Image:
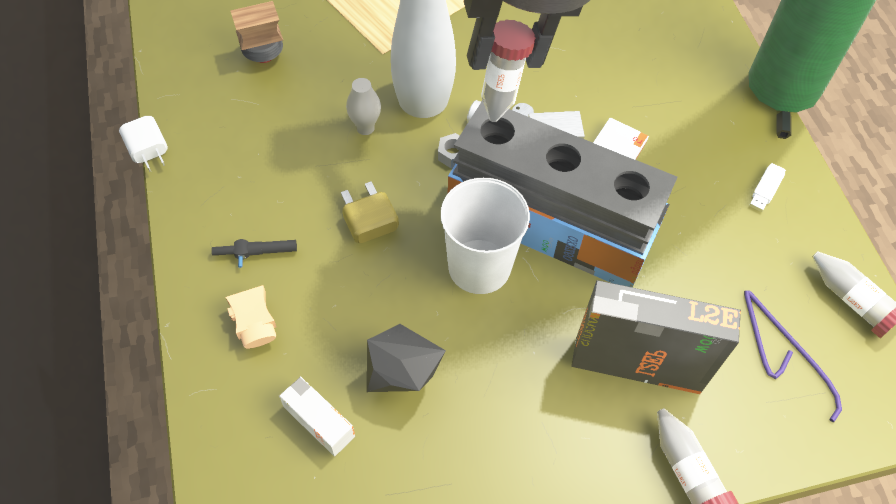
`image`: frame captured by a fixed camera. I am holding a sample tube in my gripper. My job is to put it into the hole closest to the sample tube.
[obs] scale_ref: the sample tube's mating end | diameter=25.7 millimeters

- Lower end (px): [493, 119]
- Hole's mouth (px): [497, 130]
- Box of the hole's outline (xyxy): [480, 117, 514, 144]
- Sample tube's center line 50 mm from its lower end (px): [504, 69]
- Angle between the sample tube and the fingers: 5.3°
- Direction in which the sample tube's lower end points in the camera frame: [-0.12, 0.59, 0.80]
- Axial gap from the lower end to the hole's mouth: 17.5 mm
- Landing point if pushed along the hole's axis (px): [491, 133]
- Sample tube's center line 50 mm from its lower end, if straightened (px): [498, 74]
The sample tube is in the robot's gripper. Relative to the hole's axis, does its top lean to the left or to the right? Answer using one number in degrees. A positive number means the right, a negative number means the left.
+4.9
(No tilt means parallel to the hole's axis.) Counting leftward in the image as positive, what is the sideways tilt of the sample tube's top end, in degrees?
-4.9°
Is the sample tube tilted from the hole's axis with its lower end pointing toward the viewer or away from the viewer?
Toward
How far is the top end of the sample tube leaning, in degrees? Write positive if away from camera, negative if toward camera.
+6.9°
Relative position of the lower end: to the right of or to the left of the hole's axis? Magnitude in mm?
Left, 4.1 mm
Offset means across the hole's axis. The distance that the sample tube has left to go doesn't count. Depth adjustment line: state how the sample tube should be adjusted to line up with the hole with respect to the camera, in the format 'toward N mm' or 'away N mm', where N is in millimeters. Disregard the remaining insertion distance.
away 3.3 mm
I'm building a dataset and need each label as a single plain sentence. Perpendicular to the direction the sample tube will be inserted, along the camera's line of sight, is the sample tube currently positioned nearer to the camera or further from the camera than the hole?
It is positioned nearer to the camera.
